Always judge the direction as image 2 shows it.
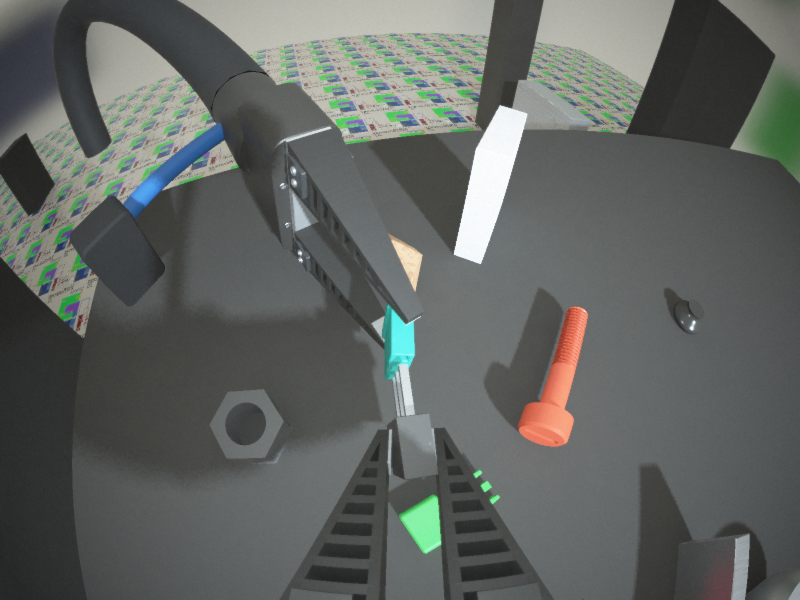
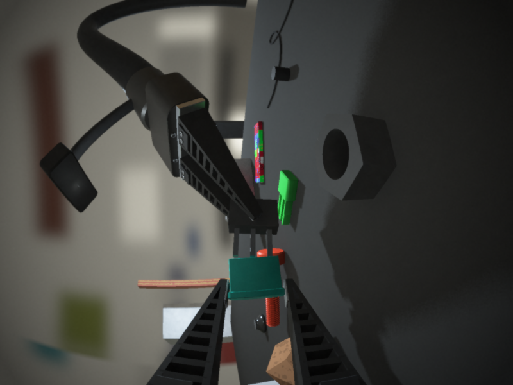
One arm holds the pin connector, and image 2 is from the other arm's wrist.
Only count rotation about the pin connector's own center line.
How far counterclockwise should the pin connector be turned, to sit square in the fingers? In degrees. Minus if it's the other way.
-10
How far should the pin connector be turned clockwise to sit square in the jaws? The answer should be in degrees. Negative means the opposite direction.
10
